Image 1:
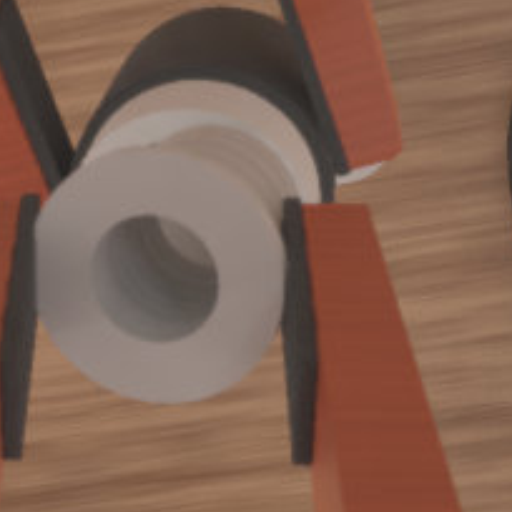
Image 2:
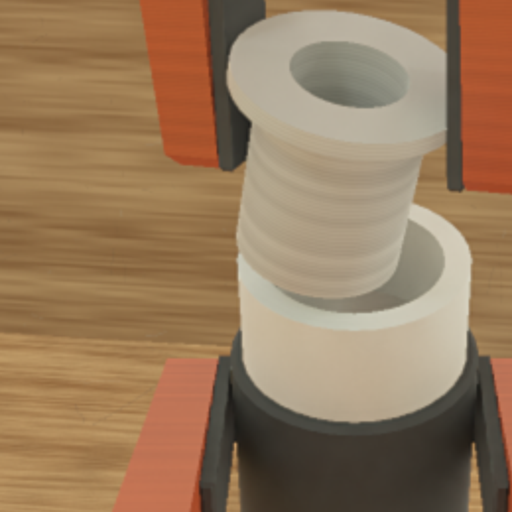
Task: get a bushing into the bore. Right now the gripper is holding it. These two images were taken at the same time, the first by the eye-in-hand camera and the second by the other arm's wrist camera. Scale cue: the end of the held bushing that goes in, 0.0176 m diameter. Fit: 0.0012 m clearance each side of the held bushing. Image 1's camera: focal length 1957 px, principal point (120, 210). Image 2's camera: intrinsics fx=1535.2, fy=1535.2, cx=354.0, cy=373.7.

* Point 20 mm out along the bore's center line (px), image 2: (354, 98)

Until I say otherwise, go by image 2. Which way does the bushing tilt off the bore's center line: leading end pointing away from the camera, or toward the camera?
Away
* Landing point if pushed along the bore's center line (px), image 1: (217, 200)
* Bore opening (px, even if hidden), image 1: (188, 232)

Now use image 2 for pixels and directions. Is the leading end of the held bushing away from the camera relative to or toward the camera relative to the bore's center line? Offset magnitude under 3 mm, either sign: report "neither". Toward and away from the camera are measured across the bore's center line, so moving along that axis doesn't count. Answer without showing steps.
neither

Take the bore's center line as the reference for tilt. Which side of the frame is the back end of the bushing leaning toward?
Right

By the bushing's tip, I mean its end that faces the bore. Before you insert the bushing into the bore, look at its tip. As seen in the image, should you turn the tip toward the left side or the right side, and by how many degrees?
The right side, 9 degrees
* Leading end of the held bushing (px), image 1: (214, 210)
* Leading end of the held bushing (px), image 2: (317, 245)
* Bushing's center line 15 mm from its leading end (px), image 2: (339, 129)
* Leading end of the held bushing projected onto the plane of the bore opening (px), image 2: (318, 271)
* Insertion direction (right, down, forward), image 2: [0.00, 0.77, 0.64]
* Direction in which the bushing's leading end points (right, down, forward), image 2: [-0.16, 0.73, 0.67]
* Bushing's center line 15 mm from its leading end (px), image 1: (173, 256)
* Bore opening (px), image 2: (354, 258)
